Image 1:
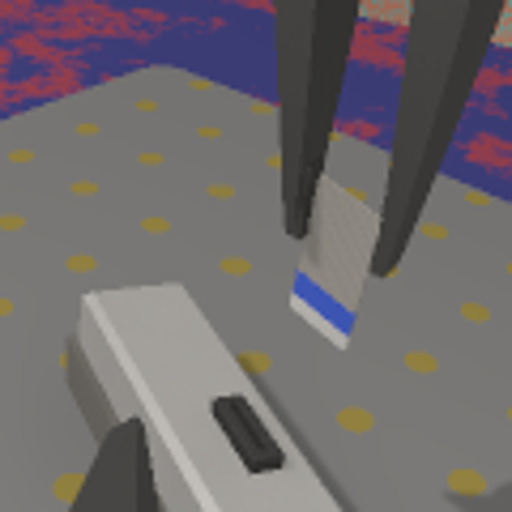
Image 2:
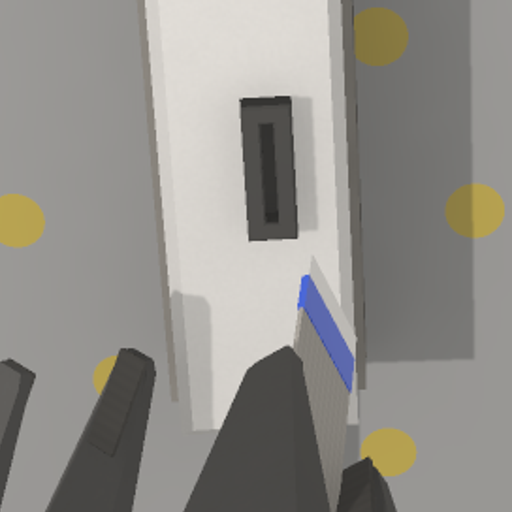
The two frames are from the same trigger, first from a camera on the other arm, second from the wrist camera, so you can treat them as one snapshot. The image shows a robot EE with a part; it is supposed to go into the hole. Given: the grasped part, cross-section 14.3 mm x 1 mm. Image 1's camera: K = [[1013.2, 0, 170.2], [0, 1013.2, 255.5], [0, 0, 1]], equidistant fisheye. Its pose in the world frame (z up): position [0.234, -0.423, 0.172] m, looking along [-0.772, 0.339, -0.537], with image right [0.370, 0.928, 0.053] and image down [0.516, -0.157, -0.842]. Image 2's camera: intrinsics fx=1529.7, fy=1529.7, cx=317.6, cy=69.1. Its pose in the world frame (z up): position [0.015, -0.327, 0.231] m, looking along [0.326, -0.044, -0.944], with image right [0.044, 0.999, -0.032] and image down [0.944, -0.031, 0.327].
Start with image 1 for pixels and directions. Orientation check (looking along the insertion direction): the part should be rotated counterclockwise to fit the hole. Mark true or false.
False
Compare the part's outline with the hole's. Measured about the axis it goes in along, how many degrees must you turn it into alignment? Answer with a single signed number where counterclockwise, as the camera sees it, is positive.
-20 degrees
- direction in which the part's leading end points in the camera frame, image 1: [-0.07, 0.70, 0.71]
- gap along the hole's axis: 27.7 mm
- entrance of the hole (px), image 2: (269, 175)
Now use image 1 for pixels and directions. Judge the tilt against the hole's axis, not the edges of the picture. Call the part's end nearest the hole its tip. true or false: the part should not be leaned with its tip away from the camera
true
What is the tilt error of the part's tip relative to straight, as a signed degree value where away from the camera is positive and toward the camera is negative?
+15°
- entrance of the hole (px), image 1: (248, 425)
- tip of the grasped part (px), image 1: (317, 326)
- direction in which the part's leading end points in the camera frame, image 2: [0.09, -0.52, 0.85]
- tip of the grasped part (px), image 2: (331, 297)
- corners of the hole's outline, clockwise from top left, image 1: (229, 403), (237, 402), (268, 448), (260, 449)
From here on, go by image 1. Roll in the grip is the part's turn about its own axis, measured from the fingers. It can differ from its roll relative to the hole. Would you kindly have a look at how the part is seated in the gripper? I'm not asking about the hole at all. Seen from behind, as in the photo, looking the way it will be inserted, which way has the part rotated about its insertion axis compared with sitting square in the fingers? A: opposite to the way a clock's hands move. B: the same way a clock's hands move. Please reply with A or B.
B
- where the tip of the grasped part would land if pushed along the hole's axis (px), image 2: (319, 206)
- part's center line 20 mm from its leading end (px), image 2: (317, 411)
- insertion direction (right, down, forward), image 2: [-0.05, -0.32, 0.94]
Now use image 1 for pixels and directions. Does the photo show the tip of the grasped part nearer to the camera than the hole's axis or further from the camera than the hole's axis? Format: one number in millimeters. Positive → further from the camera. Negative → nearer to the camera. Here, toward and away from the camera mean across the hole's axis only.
-0.4
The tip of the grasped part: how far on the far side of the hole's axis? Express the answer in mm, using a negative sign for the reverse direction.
-0.4
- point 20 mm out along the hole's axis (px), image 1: (266, 347)
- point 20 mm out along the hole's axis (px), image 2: (272, 235)
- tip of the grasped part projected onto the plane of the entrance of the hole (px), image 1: (288, 436)
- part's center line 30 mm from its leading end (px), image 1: (348, 211)
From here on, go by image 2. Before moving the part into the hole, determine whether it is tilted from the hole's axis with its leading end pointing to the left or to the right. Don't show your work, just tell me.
right
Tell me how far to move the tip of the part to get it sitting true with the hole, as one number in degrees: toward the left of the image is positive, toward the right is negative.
9°
